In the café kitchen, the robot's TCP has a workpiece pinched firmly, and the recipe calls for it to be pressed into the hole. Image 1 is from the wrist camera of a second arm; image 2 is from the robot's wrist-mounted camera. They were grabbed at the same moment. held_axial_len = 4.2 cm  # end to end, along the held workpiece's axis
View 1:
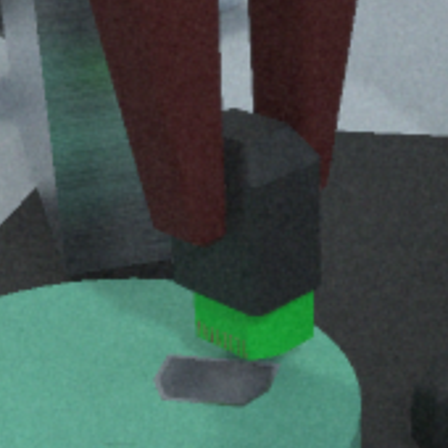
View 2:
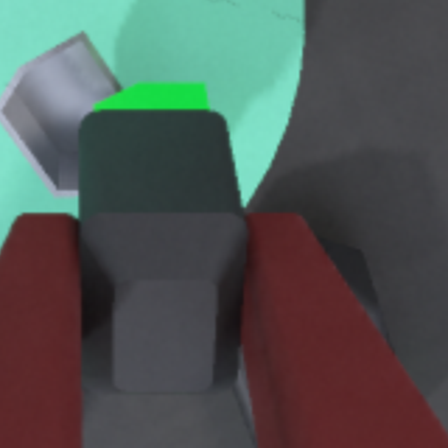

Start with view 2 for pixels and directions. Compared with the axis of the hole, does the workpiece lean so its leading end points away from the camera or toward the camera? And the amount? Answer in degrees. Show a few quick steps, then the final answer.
Leading end at [147, 152]
30 mm back along its center line: [158, 276]
If it were straight, that would be at [158, 278]
The difference has a component of 2.1 px toward the camera
At about 7.3 px/mm, that's 2.1 / 7.3 = 0.3 mm
Its tail end leans asin(0.3 / 30) = 1° that way, so its leading end points away from the camera
Final answer: Away, 1 deg

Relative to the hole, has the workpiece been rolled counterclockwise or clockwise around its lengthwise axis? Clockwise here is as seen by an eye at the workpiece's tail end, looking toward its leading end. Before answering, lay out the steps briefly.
Across its leading end, its midline runs from [93, 152] to [201, 152]
Matched to the hole, that would run from [101, 177] to [194, 127]
So it's rolled about 32° clockwise
Final answer: Clockwise

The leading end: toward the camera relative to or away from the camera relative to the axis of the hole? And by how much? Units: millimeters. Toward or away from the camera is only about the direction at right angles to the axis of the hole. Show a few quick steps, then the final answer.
View 2: leading end at [147, 152], hole at [75, 126]
View 1: leading end at [249, 335], hole at [212, 380]
Let g be the gap along the axis, d the offset away from view 2's camera, and s the offset to the right in view 2
s ≈ 9.3 mm
In view 2 it looks 3.6 mm out along the axis: 0.47 g + 0.88 d - 0.04 s = 3.6
In view 1 it looks 8.3 mm out along the axis: 0.85 g - 0.37 d + 0.37 s = 8.3
Solving: g = 6.2 mm, d = 1.2 mm
Final answer: Away, 1.2 mm
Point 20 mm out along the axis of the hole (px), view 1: [207, 287]
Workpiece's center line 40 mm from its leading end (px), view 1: [239, 136]
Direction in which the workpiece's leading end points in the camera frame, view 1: [0.10, 0.83, 0.55]
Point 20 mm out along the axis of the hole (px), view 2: [76, 202]
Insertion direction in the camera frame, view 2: [0.00, -0.51, 0.86]
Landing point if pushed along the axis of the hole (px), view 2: [145, 130]
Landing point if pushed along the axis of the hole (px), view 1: [250, 362]

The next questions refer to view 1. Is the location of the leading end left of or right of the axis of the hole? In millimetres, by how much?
Right, 7.3 mm

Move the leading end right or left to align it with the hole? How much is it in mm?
Left, 7.3 mm
